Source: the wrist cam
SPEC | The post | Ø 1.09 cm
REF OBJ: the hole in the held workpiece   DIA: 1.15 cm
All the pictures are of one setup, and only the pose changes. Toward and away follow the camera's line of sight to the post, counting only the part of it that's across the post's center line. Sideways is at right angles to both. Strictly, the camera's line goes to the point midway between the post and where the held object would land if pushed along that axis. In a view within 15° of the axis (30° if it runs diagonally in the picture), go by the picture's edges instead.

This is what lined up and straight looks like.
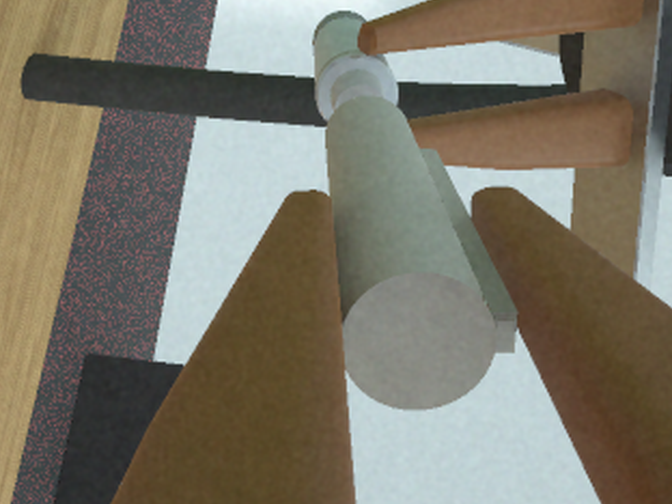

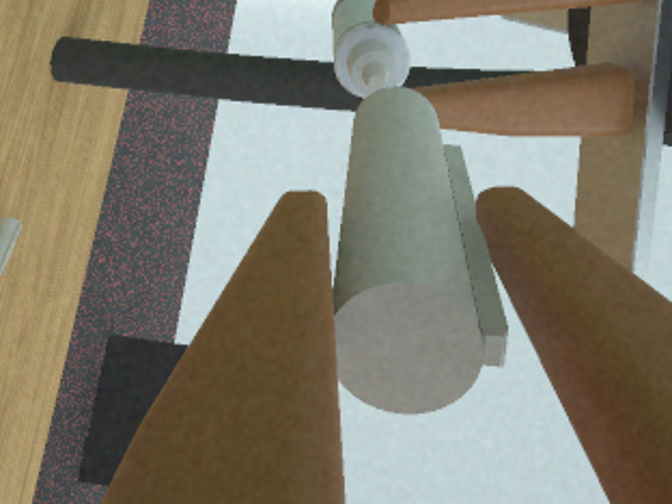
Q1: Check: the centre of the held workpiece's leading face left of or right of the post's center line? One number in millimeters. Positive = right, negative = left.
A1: 1

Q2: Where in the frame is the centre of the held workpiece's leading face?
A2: (395, 125)

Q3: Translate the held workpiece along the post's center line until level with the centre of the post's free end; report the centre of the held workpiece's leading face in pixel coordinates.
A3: (386, 91)

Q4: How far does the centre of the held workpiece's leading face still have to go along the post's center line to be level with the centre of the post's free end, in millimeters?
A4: 18 mm

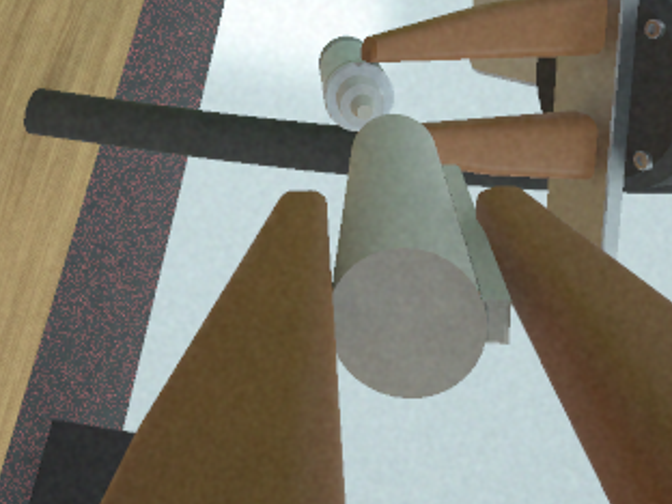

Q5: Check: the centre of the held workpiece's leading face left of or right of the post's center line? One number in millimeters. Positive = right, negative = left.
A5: 2

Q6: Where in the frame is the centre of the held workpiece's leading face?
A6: (393, 154)

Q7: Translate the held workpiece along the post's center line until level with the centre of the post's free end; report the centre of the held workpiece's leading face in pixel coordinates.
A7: (374, 112)

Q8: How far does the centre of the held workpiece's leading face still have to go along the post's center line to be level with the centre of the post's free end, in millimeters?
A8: 29 mm

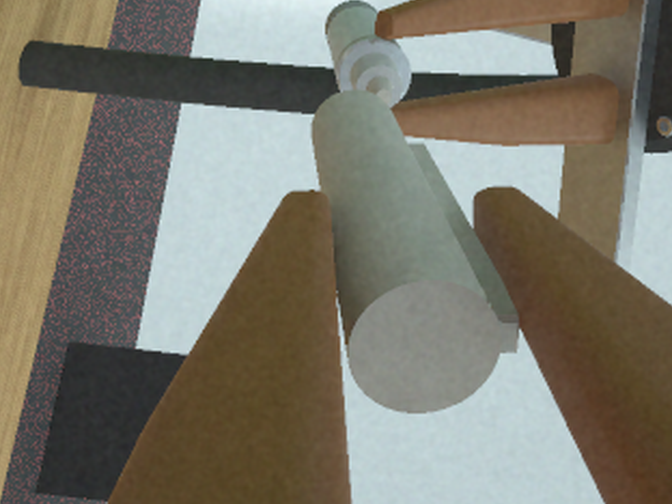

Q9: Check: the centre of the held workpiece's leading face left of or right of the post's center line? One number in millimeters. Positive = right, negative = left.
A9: -7

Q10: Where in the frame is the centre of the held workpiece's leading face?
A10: (353, 129)

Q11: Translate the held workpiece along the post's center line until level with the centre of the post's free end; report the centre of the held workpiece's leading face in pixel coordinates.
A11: (343, 89)

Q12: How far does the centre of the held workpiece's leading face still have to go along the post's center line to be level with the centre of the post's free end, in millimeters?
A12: 21 mm

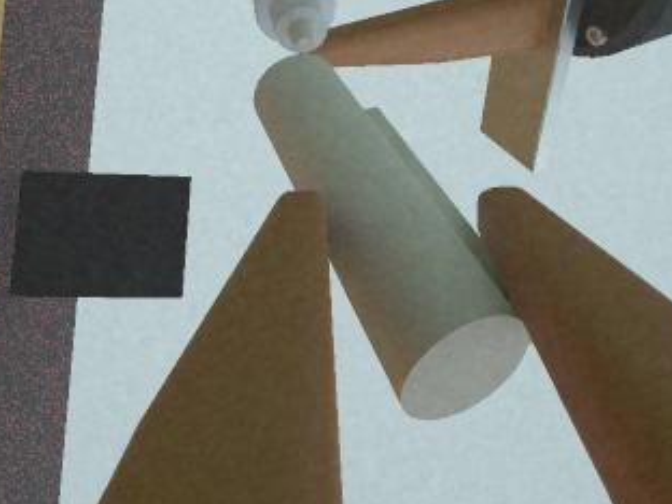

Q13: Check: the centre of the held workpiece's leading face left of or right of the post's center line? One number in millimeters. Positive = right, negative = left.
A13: -3

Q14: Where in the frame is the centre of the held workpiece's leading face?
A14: (295, 91)

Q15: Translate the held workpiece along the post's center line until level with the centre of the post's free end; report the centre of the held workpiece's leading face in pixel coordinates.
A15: (286, 47)

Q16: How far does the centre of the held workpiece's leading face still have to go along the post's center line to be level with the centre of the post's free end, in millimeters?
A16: 14 mm

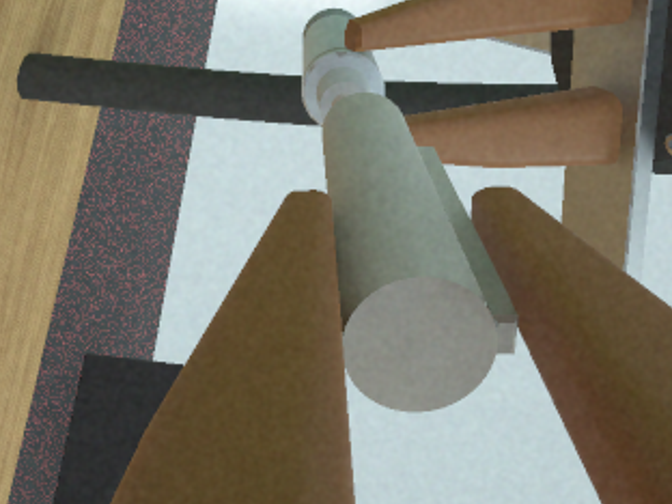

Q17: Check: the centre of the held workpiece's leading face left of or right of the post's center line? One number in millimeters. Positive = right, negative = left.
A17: 2

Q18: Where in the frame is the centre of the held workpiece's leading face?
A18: (363, 131)

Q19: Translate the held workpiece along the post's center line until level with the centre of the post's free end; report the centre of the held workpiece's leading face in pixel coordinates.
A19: (360, 118)

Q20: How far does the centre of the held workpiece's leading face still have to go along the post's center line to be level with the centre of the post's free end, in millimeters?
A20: 6 mm

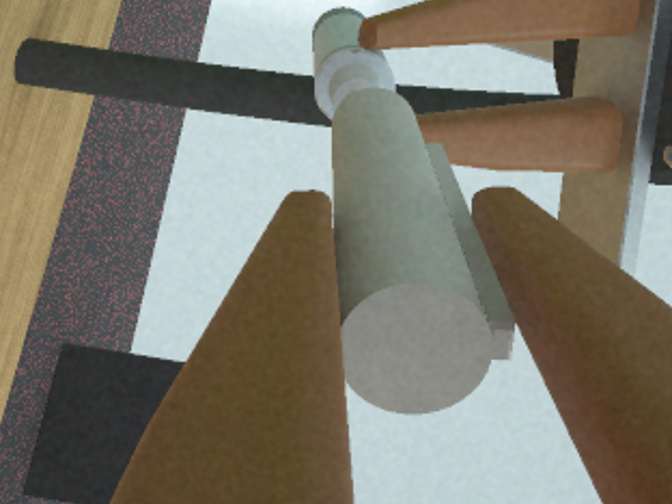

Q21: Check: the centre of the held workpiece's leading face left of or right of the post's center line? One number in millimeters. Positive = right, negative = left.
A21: 1

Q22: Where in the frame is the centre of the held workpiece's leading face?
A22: (373, 126)

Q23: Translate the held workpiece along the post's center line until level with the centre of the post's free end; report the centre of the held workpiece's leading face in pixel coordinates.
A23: (368, 108)

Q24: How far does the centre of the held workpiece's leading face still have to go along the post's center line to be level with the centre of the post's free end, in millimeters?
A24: 9 mm

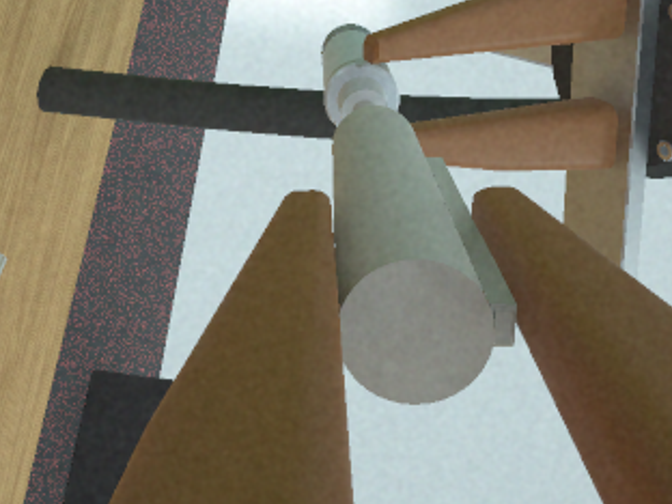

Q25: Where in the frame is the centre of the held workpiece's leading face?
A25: (374, 146)

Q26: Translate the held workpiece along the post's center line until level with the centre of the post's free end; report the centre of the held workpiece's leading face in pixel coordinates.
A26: (365, 109)

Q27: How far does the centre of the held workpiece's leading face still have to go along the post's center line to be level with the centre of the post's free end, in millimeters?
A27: 20 mm
